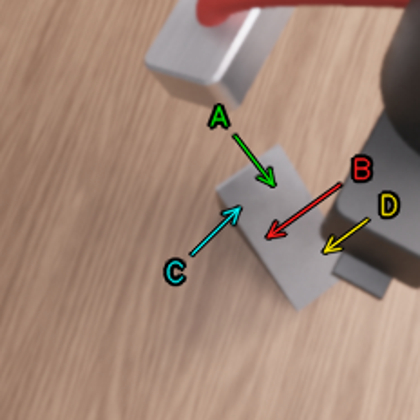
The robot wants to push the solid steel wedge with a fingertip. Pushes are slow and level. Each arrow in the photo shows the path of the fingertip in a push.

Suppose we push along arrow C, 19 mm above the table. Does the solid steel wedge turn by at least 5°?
Yes
